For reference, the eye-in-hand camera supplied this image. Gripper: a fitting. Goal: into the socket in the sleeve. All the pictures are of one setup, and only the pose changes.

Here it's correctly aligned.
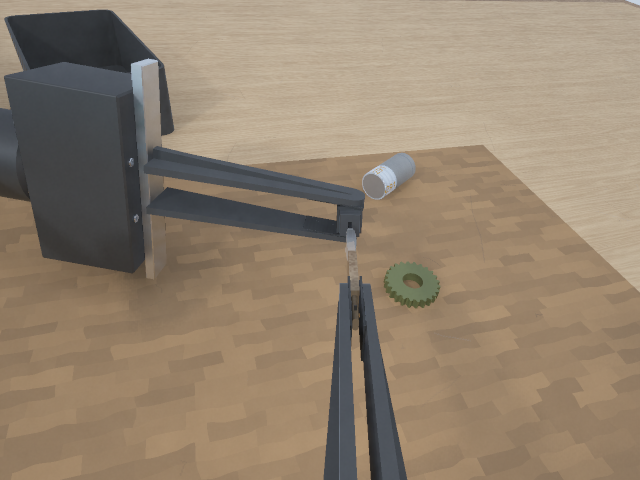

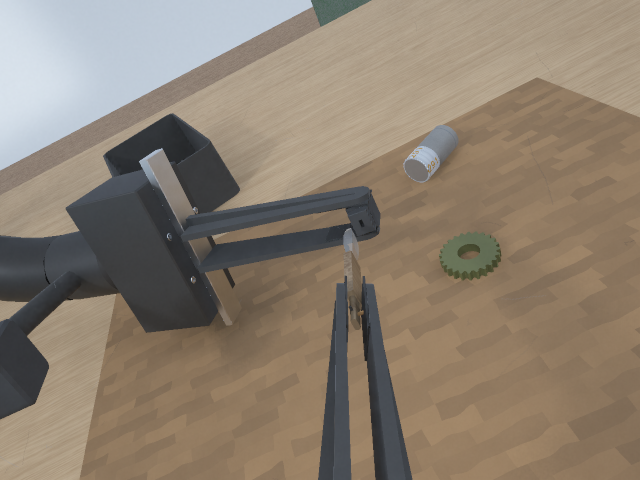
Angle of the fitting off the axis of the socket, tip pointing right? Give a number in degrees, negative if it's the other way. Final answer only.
-7
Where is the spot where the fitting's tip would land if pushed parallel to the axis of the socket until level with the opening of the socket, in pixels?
(351, 222)
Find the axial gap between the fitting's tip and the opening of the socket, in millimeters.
6.4 mm

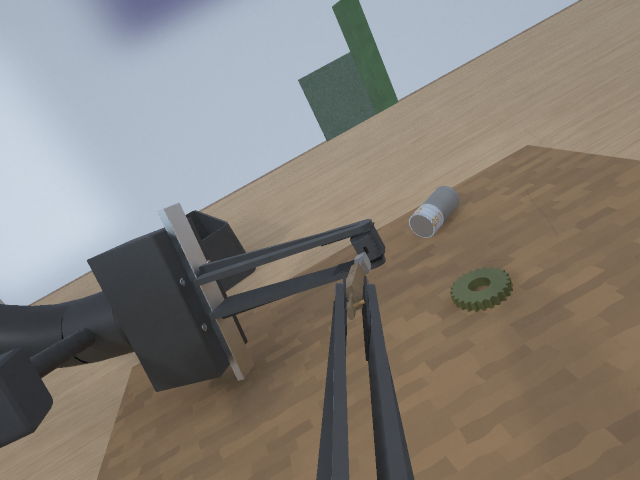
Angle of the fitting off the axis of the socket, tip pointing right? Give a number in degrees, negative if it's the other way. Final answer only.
0
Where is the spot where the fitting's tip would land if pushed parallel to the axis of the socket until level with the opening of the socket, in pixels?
(366, 250)
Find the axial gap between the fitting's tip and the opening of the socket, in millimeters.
6.5 mm

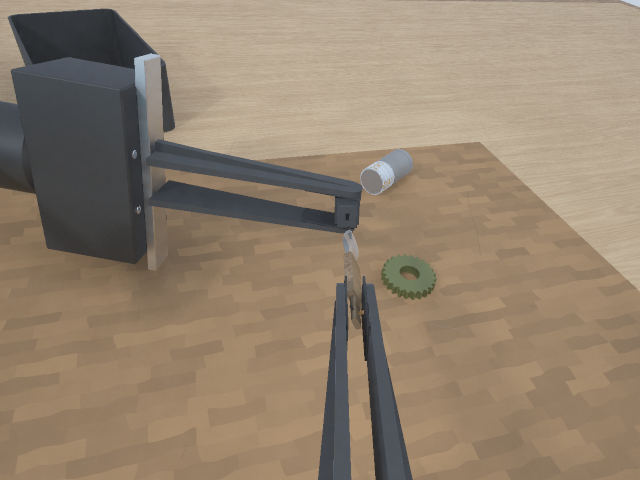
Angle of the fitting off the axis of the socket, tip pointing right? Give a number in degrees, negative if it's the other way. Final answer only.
0
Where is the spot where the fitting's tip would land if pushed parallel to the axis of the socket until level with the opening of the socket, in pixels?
(349, 221)
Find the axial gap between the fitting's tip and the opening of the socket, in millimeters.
10.1 mm

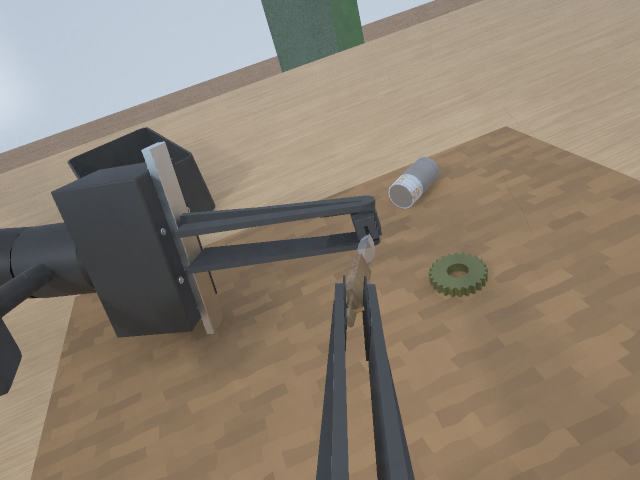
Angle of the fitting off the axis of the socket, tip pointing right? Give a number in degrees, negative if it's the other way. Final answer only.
8
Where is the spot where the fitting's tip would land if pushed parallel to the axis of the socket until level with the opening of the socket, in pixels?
(369, 228)
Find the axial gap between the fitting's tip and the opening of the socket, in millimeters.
8.4 mm

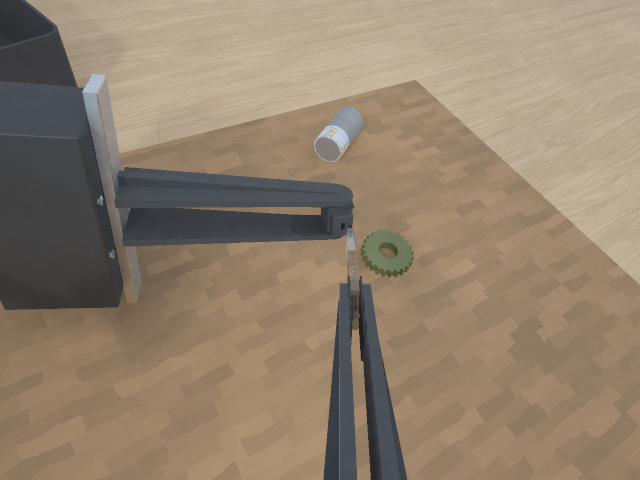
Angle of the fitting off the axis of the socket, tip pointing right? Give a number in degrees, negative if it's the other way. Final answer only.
9
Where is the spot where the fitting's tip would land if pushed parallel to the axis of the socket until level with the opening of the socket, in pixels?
(348, 224)
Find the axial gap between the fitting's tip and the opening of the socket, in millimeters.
2.6 mm

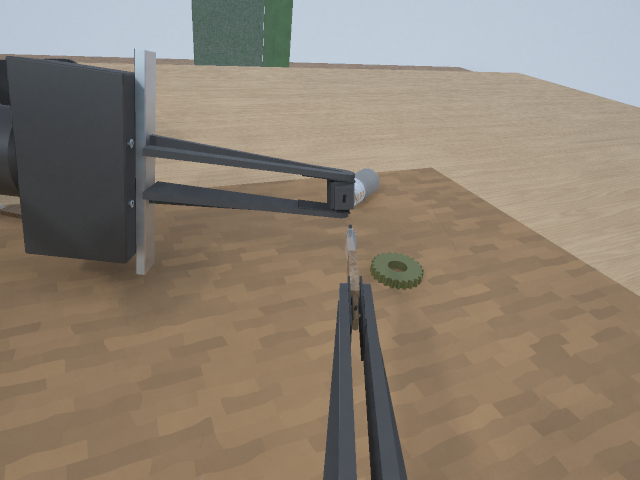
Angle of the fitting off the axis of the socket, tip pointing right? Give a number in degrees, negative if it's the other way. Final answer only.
9
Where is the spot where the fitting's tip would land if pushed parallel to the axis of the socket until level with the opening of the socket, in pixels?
(342, 216)
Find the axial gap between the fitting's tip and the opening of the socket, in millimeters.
23.2 mm
